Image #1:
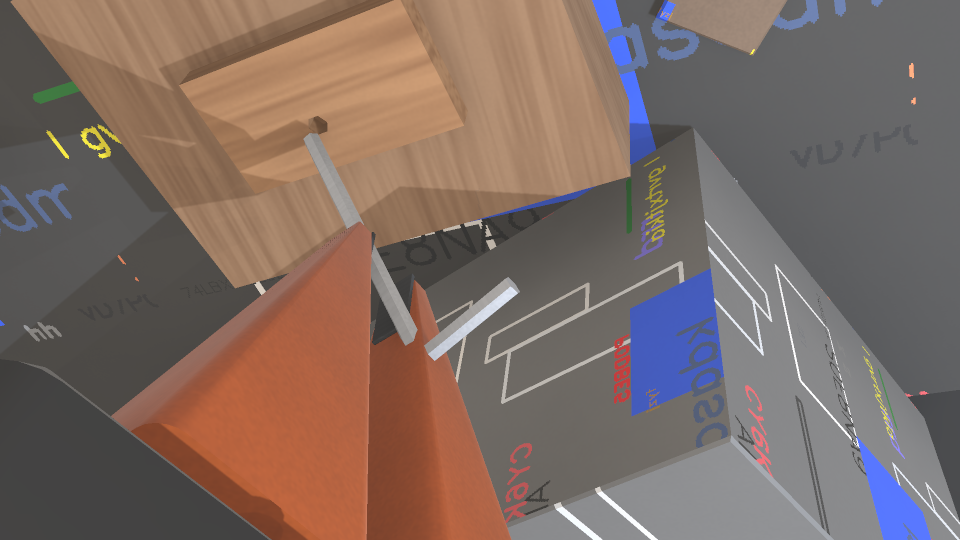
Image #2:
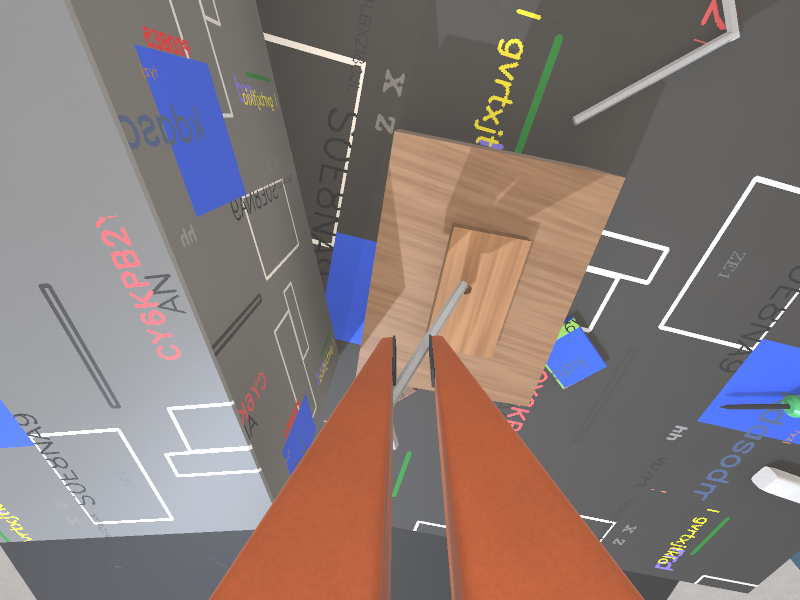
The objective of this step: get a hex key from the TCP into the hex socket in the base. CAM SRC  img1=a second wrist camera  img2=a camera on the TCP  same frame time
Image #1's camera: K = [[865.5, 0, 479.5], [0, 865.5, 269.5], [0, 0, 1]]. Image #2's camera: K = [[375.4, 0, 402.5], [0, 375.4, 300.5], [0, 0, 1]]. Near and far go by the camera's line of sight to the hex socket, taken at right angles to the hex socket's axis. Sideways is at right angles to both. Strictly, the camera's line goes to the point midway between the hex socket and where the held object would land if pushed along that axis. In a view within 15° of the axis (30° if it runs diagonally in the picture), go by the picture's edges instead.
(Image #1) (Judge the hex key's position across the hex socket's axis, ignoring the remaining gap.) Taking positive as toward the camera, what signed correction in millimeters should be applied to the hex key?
+3 mm
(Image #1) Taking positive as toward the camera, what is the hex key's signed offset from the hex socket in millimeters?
-3 mm
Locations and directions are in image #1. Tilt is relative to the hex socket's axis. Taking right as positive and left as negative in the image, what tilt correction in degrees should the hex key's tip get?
34°
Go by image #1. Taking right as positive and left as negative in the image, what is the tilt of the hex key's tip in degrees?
-34°
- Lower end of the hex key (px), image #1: (311, 138)
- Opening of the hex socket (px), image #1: (317, 125)
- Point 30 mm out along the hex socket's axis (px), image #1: (272, 214)
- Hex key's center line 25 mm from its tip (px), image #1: (354, 224)
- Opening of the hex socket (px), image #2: (466, 289)
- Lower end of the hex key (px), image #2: (463, 283)
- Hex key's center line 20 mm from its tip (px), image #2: (440, 320)
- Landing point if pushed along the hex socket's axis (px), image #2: (463, 282)
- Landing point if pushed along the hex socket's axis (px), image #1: (312, 135)
